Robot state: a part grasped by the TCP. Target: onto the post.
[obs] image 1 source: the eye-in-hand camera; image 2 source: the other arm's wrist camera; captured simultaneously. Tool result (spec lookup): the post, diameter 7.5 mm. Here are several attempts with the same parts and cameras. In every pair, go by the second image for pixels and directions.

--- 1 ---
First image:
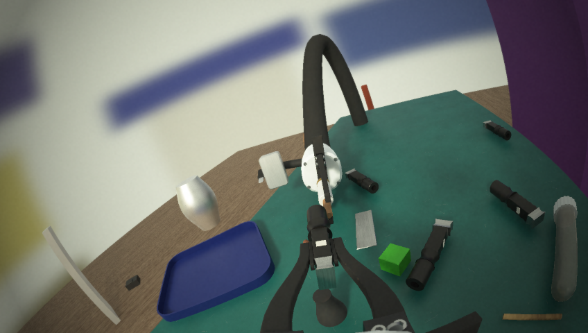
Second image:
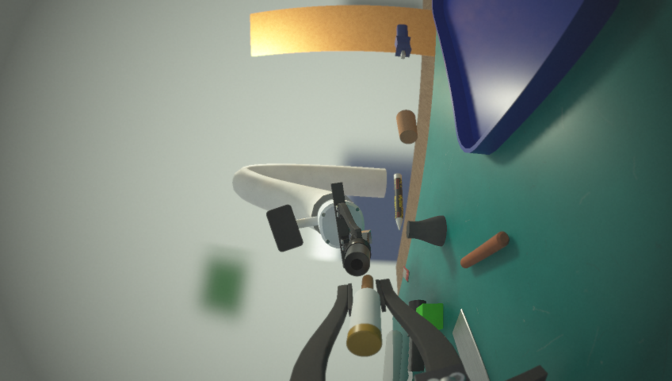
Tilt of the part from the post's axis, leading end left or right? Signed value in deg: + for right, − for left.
0
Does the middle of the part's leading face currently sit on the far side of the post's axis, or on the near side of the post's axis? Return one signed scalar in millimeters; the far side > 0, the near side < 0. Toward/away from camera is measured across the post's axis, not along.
-9.1
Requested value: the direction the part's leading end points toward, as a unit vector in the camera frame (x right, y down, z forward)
[-0.12, 0.05, -0.99]

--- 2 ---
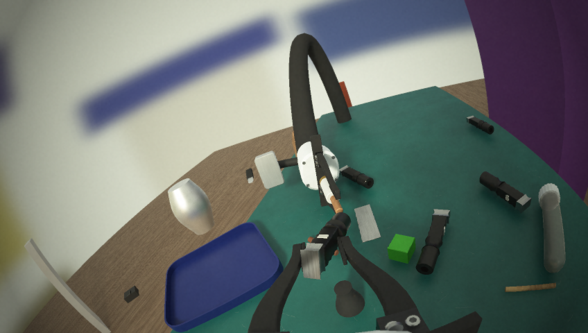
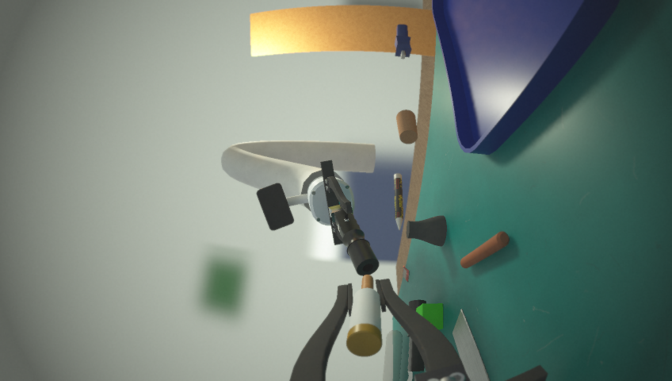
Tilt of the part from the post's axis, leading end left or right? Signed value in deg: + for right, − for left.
+21
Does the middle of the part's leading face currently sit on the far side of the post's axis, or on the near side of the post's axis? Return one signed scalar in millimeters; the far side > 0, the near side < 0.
-2.0
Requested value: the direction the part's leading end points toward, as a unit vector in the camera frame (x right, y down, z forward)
[0.25, 0.47, -0.85]

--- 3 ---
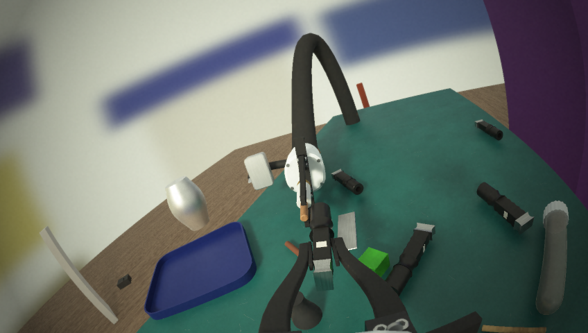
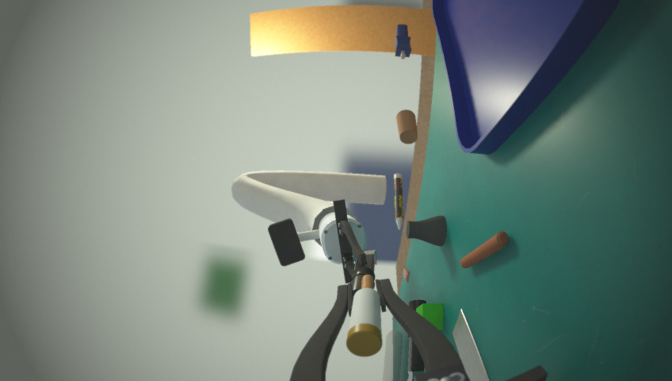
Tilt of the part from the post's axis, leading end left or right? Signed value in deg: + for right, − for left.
-1
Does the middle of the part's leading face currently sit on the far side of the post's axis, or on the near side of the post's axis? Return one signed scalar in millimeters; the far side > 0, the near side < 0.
+16.5
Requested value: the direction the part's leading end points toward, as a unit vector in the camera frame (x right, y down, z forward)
[-0.15, 0.14, -0.98]

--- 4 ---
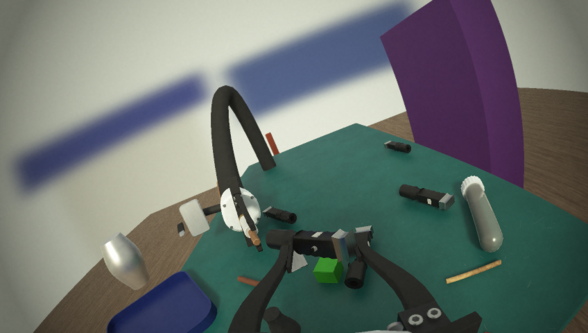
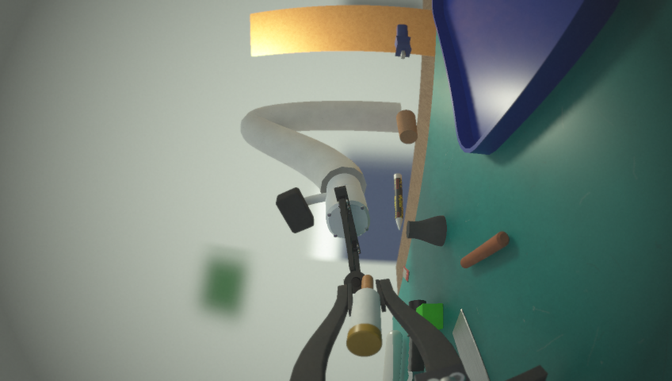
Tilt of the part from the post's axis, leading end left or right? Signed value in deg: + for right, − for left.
+3
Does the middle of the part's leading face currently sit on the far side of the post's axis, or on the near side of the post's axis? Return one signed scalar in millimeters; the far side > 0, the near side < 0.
+14.5
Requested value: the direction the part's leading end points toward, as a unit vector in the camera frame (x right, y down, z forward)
[-0.03, -0.38, -0.93]
